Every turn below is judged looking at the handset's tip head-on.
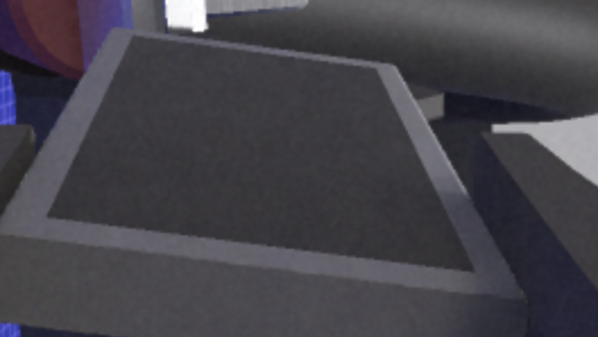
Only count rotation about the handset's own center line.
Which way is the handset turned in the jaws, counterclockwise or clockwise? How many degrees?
Counterclockwise, 7 degrees

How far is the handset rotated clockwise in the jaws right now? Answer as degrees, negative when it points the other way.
-7
